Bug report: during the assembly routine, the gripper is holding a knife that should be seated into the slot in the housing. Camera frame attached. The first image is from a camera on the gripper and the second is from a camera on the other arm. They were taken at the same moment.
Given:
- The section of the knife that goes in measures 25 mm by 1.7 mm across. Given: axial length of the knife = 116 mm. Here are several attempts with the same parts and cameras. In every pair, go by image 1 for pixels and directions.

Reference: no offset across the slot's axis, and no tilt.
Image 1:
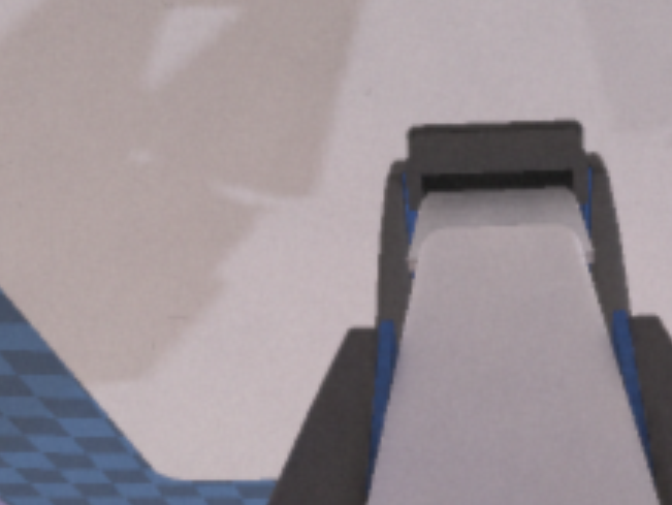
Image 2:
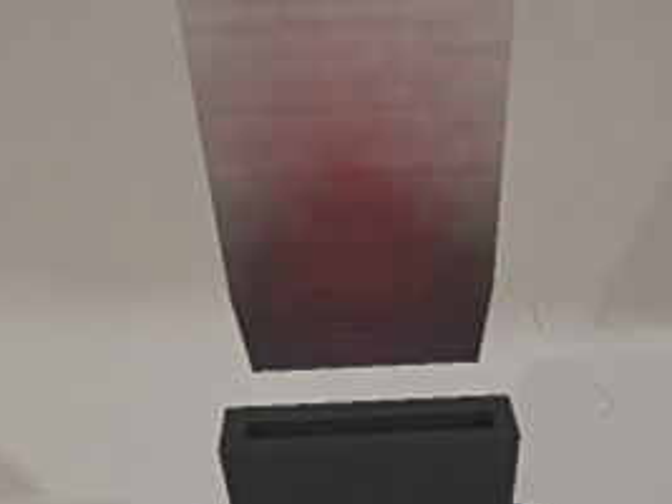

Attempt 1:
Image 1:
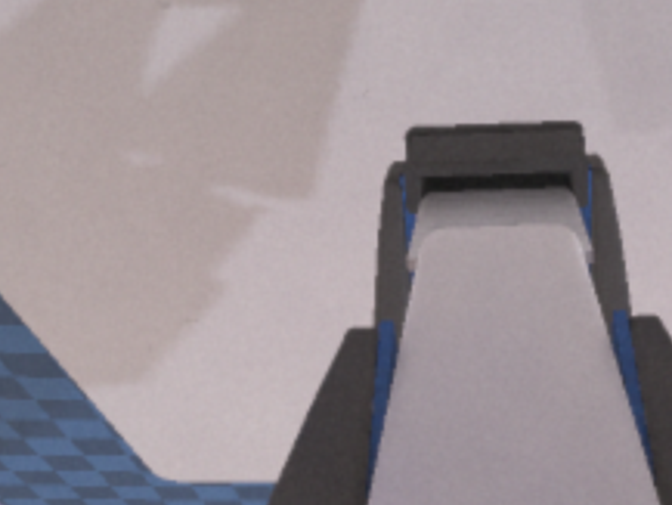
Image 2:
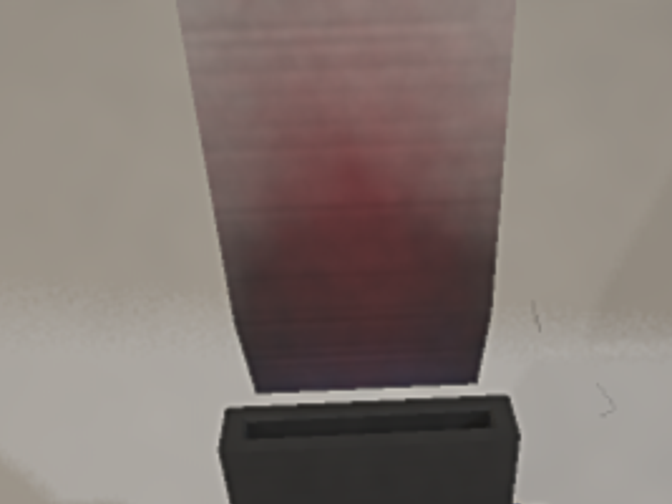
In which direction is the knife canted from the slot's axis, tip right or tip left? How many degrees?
0 degrees
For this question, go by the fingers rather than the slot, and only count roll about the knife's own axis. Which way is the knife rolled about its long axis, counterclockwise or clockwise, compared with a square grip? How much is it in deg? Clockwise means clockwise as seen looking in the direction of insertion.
0 degrees
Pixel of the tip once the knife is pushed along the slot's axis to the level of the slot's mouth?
[497, 186]
